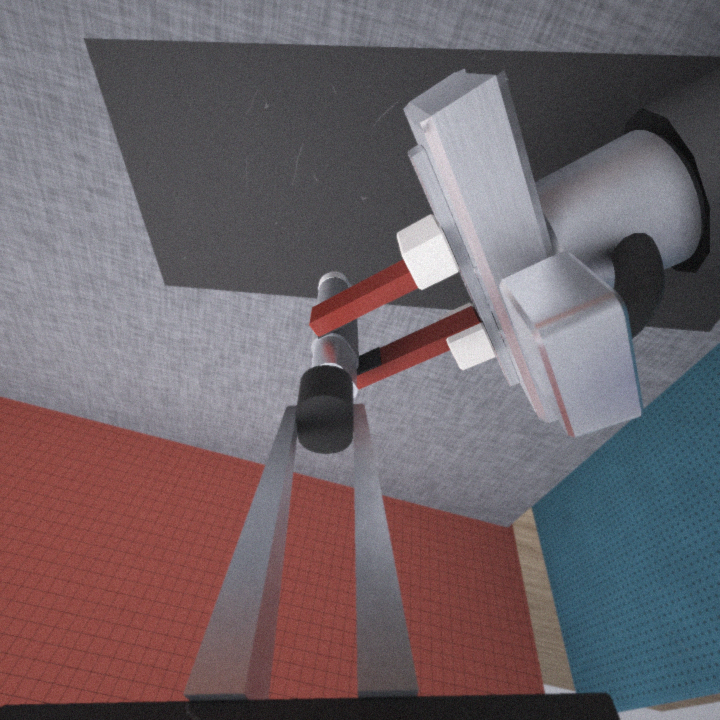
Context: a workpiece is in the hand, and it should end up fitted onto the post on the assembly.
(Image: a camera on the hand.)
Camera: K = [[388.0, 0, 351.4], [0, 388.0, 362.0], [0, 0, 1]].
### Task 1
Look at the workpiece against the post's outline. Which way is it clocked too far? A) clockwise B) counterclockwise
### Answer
A

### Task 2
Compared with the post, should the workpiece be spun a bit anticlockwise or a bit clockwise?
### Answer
anticlockwise

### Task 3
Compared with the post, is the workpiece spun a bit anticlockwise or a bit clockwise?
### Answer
clockwise

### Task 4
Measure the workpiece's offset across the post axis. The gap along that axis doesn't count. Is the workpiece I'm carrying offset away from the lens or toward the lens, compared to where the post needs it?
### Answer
It's offset toward the lens.

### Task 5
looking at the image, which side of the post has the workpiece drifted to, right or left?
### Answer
left

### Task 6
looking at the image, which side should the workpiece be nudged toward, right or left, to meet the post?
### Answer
right

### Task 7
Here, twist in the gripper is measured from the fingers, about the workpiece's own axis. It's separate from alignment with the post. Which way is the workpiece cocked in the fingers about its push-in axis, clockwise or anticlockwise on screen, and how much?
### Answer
clockwise, 2.4°

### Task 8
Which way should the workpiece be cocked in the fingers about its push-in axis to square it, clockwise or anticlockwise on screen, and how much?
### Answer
anticlockwise, 2.4°
